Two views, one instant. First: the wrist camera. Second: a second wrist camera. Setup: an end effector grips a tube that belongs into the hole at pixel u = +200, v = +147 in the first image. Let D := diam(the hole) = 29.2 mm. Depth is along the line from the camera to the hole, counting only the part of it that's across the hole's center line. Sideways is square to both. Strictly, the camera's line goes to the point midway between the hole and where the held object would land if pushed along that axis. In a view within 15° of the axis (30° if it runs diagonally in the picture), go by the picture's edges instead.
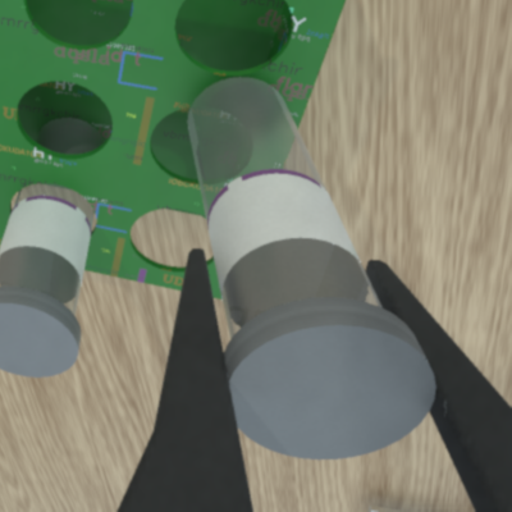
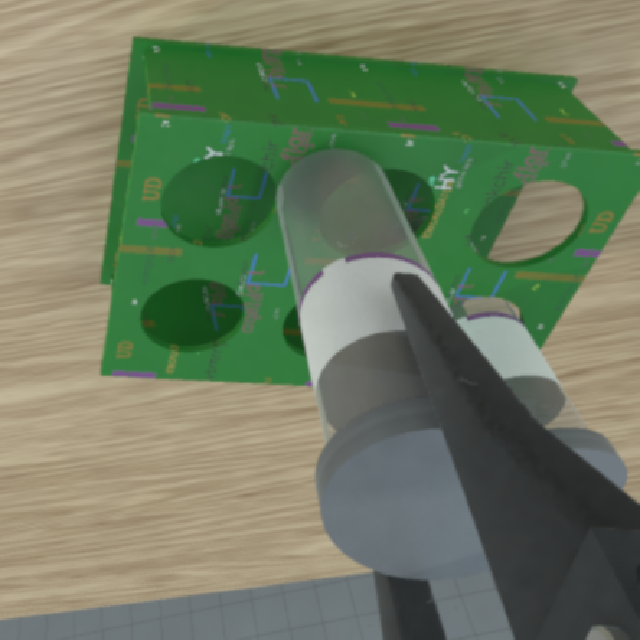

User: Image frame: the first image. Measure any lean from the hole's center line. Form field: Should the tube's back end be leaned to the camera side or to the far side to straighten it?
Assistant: The back end should be leaned 5° to the far side.
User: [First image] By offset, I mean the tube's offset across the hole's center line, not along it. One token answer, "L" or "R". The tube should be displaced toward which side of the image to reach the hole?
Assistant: L
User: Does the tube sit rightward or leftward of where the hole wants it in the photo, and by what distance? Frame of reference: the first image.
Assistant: Rightward, 10 mm
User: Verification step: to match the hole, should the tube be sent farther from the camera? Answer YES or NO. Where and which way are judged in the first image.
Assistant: YES
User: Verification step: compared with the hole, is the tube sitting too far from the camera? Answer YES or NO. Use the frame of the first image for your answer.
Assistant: NO
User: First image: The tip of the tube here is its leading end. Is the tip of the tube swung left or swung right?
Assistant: It's swung left.
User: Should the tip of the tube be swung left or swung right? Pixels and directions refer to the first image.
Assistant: It should be swung right.
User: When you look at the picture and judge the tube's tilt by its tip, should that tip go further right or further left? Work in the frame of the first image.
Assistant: The tip should go further right.
